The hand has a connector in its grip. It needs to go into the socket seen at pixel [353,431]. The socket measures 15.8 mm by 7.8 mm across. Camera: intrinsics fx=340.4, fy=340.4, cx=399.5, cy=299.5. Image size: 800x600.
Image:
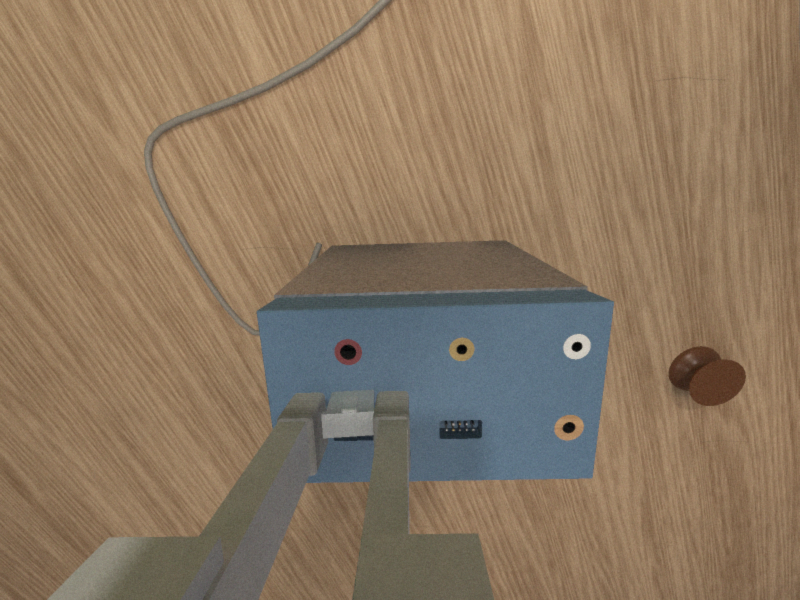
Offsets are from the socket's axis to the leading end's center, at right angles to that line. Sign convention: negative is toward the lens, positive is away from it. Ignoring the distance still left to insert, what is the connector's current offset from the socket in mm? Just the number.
-13.4

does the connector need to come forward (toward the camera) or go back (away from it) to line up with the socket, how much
back, 13.4 mm

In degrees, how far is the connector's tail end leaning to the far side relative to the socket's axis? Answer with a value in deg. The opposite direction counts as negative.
-6

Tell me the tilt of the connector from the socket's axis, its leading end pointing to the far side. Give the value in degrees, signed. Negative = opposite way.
6
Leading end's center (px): x=353, y=400
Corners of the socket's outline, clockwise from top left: x=332, y=422, x=374, y=422, x=375, y=440, x=333, y=441
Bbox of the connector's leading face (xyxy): [331, 389, 375, 411]
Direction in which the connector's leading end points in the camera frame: [-0.06, -0.16, 0.99]
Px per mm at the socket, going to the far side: 2.3
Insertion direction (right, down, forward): [0.01, -0.24, 0.97]
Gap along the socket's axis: 1.0 mm
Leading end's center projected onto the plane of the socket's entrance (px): x=354, y=398
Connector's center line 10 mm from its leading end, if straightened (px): x=349, y=415
